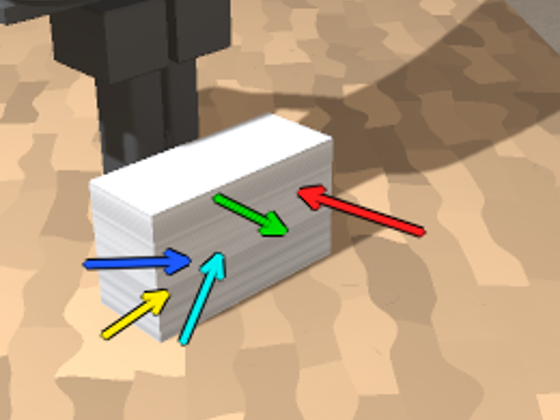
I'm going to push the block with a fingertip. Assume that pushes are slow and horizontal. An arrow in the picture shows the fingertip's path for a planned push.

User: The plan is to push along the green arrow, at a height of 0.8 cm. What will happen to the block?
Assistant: It slides, and turns clockwise by about 30° (seen from above).
